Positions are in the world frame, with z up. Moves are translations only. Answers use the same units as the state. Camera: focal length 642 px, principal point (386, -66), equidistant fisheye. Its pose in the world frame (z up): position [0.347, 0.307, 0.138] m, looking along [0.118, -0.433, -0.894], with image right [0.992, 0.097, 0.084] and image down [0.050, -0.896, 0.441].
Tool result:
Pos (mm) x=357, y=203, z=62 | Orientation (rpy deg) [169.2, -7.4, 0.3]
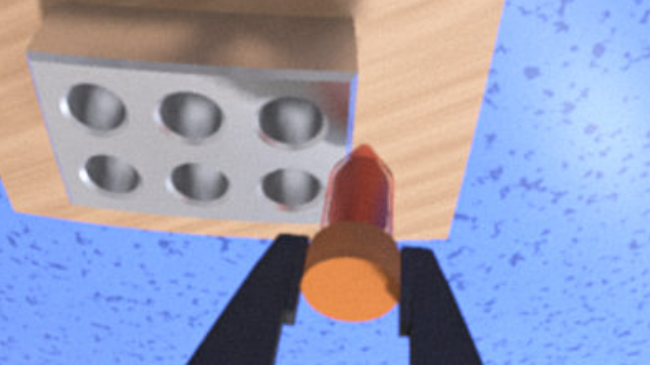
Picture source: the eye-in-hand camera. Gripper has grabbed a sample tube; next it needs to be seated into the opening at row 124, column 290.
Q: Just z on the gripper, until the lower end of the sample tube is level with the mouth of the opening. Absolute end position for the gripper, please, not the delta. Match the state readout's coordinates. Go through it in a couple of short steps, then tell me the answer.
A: Now at x=357, y=203, z=62
Move by x=0, y=0, z=-2
x: 357 + 0 = 357
y: 203 + 0 = 203
z: 62 - 2 = 60
Final answer: x=357, y=203, z=60
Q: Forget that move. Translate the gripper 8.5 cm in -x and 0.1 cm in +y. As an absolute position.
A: x=272, y=204, z=62
